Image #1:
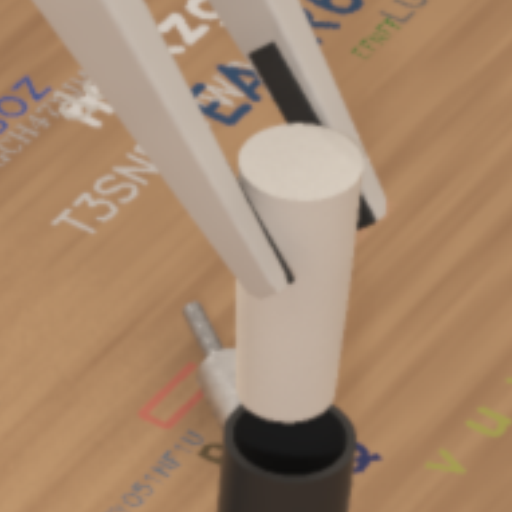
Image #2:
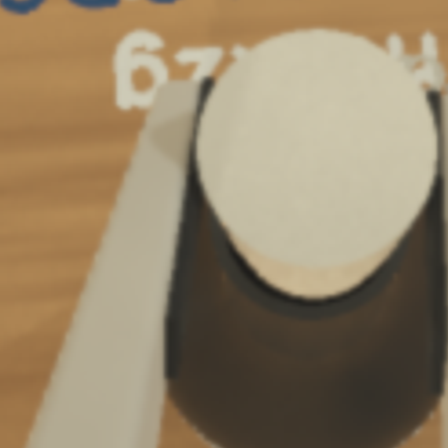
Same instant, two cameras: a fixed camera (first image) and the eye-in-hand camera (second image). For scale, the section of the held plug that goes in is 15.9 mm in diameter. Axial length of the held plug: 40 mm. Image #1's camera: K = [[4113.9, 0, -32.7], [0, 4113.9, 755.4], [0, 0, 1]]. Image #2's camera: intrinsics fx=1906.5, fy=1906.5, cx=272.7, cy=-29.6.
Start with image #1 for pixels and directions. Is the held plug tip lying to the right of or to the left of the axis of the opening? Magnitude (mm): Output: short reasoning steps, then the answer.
Leading end at (285, 389), opening at (290, 436)
Gap along the axis ≈ 8.5 mm
Pushed straight in, it lands at (281, 433)
Its miss has a component of 9.0 px to the left
Scale that way ≈ 6.96 px/mm
Offset = 9.0 / 6.96 = 1.3 mm
=> 1.3 mm left

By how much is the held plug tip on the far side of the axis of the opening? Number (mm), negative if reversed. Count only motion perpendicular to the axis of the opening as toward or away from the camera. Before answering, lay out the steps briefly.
Leading end at (285, 389), opening at (290, 436)
Gap along the axis ≈ 8.5 mm
Pushed straight in, it lands at (281, 433)
Its miss has a component of 2.5 px further from the camera
Scale that way ≈ 4.71 px/mm
Offset = 2.5 / 4.71 = 0.5 mm
=> 0.5

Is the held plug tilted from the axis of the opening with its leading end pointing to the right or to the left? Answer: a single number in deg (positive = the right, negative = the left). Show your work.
Leading end at (285, 389)
30 mm back along its center line: (296, 222)
If it were straight, that would be at (302, 226)
The difference has a component of 5.6 px to the left
At about 7.31 px/mm, that's 5.6 / 7.31 = 0.8 mm
Its top leans asin(0.8 / 30) = 2° that way, so its leading end points to the right
=> 2

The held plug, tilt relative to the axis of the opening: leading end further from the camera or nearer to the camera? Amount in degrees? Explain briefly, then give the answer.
Leading end at (285, 389)
30 mm back along its center line: (296, 222)
If it were straight, that would be at (302, 226)
The difference has a component of 3.0 px further from the camera
At about 4.69 px/mm, that's 3.0 / 4.69 = 0.6 mm
Its top leans asin(0.6 / 30) = 1° that way, so its leading end points nearer to the camera
=> 1° nearer

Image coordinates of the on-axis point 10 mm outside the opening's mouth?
(295, 384)

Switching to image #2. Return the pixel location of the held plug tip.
(313, 218)

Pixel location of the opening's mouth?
(310, 218)

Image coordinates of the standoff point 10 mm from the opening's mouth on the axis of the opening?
(311, 200)

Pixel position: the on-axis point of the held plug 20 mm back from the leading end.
(315, 187)

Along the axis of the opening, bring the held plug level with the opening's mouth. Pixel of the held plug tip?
(313, 232)

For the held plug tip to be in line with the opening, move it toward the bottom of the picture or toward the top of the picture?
Up

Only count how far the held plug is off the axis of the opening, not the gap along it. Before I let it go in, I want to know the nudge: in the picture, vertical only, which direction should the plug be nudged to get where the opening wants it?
Up

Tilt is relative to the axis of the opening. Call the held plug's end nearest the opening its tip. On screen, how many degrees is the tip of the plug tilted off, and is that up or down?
2°, up

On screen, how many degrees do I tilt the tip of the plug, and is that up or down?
2°, down
